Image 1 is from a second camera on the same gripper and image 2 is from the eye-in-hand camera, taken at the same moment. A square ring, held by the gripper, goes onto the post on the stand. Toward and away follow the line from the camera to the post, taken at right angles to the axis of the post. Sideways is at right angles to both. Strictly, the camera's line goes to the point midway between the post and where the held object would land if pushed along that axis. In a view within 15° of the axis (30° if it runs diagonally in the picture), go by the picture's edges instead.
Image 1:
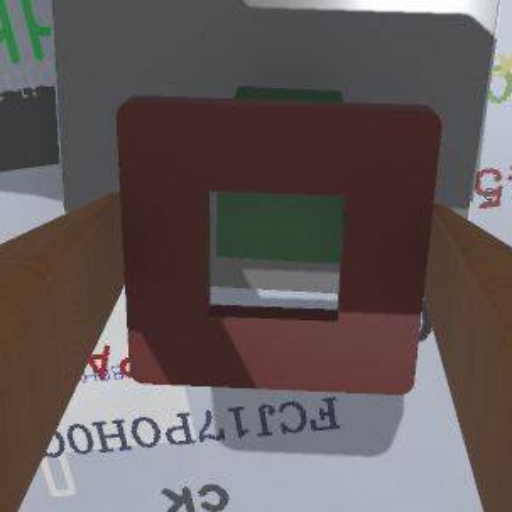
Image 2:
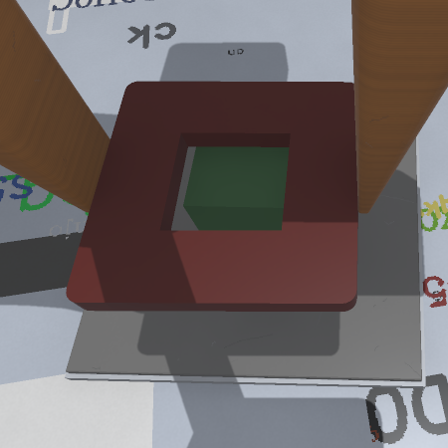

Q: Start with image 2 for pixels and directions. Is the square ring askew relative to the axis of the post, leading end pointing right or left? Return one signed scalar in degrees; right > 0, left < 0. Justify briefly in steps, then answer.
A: Leading end at [234, 191]
10 mm back along its center line: [222, 165]
If it were straight, that would be at [222, 165]
The difference has a component of 0.0 px left
At about 5.1 px/mm, that's 0.0 / 5.1 = 0.0 mm
Its rear end leans asin(0.0 / 10) = 0° that way
Answer: 0
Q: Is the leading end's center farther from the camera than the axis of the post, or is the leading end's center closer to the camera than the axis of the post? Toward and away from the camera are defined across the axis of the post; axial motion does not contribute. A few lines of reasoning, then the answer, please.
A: Image 2: leading end at [234, 191], post at [243, 162]
Image 1: leading end at [275, 247], post at [280, 201]
Let g be the gap along the axis, d the offset away from image 2's camera, and s the offset to the right in image 2
s ≈ -4.3 mm
In image 2 it looks -5.3 mm out along the axis: 0.6 g + 0.8 d + 0.02 s = -5.3
In image 1 it looks 8.6 mm out along the axis: 0.32 g - 0.83 d - 0.46 s = 8.6
Solving: g = 1.3 mm, d = -7.5 mm
Answer: closer
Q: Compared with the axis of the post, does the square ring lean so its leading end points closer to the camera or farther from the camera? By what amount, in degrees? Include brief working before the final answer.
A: Leading end at [234, 191]
10 mm back along its center line: [222, 165]
If it were straight, that would be at [222, 165]
The difference has a component of 0.0 px closer to the camera
At about 4.04 px/mm, that's 0.0 / 4.04 = 0.0 mm
Its rear end leans asin(0.0 / 10) = 0° that way
Answer: 0 deg
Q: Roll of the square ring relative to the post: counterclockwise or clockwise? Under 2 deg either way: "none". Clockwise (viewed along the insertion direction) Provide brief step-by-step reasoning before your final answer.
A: Across its leading end, its midline runs from [109, 191] to [358, 192]
Matched to the post, that would run from [110, 189] to [358, 194]
So it's rolled about 1° counterclockwise
Answer: none
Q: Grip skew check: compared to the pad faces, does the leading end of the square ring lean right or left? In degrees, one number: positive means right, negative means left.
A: 0
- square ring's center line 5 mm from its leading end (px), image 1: [274, 258]
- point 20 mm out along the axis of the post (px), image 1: [276, 241]
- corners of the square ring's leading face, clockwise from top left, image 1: [121, 94], [439, 104], [410, 381], [135, 370]
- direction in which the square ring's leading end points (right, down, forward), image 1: [0.04, -0.40, 0.92]
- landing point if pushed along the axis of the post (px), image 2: [235, 195]
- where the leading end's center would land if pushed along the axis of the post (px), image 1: [275, 245]
